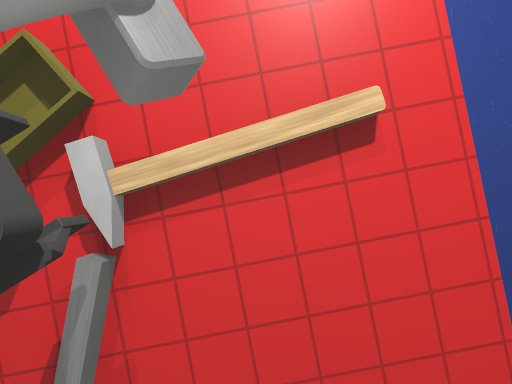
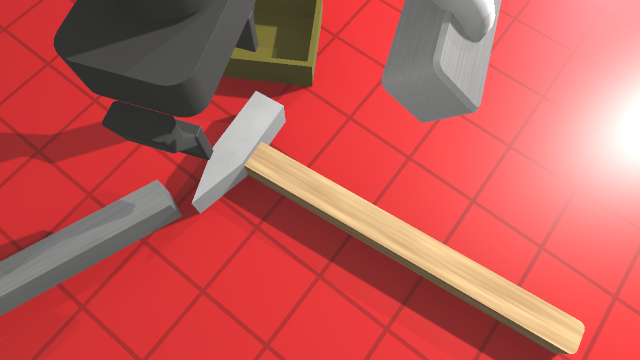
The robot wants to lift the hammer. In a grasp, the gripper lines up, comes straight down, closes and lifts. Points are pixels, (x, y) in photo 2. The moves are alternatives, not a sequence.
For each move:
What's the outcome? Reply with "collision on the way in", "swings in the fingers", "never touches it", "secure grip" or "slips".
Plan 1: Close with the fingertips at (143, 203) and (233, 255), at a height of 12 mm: collision on the way in
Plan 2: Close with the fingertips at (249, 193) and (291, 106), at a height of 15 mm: secure grip
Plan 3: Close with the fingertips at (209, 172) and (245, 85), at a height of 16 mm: collision on the way in
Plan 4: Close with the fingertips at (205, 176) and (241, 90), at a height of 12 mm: collision on the way in
